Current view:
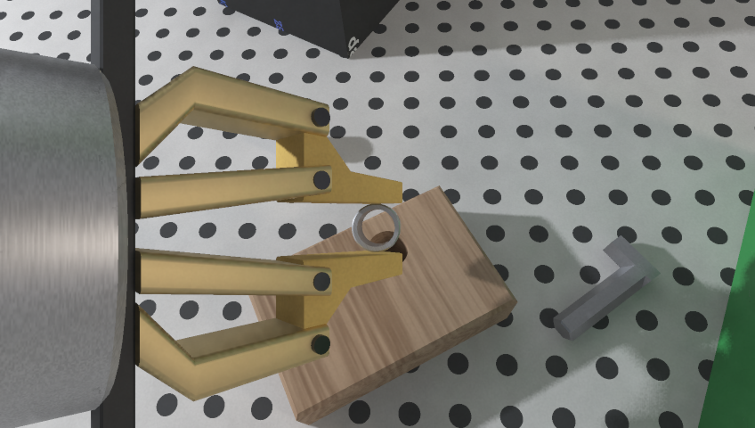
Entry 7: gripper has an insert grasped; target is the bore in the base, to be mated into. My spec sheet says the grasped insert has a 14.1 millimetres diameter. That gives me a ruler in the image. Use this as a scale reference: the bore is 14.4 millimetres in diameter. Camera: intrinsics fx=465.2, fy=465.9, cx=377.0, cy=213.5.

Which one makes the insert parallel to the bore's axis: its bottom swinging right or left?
Left
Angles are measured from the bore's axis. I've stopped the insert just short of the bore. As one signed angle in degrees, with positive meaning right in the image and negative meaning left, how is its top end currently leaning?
-3°
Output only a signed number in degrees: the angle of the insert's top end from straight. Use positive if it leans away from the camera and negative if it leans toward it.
-28
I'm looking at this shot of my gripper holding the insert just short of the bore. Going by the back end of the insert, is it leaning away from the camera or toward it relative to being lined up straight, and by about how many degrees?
Toward the camera, 28°
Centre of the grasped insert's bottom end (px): (379, 226)
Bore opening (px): (387, 249)
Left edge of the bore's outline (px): (367, 251)
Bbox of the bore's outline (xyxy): [367, 231, 407, 268]
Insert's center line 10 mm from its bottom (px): (376, 227)
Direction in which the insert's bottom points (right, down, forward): [0.07, 0.00, 1.00]
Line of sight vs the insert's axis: 4°
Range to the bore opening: 16.5 cm
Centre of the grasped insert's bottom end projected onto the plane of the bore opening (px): (381, 249)
